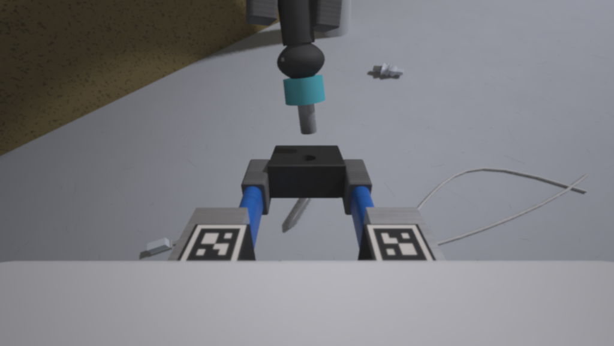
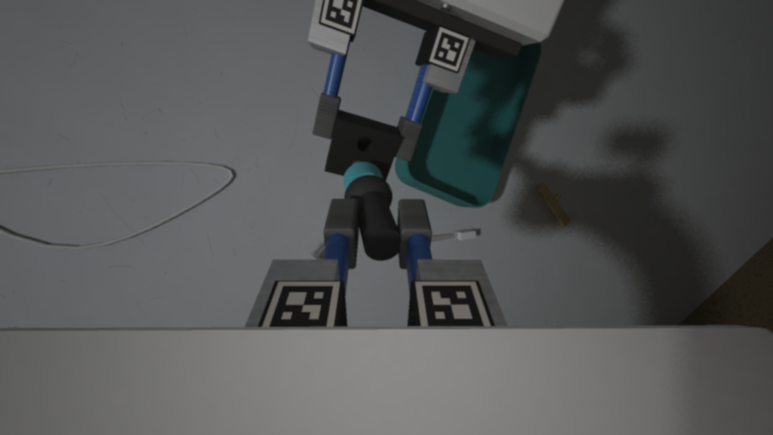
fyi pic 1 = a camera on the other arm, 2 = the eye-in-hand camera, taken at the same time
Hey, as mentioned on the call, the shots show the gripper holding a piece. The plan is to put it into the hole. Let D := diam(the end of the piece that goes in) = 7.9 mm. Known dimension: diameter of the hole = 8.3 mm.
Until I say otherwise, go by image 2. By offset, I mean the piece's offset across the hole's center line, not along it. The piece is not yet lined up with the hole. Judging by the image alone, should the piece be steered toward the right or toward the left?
Toward the right
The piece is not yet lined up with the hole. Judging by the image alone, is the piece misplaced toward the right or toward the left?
Toward the left
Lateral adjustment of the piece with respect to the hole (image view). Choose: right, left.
Right
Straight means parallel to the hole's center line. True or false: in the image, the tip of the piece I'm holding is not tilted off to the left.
False
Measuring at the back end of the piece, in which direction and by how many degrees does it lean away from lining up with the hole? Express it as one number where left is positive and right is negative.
-7°
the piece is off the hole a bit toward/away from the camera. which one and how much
away, 8.3 mm
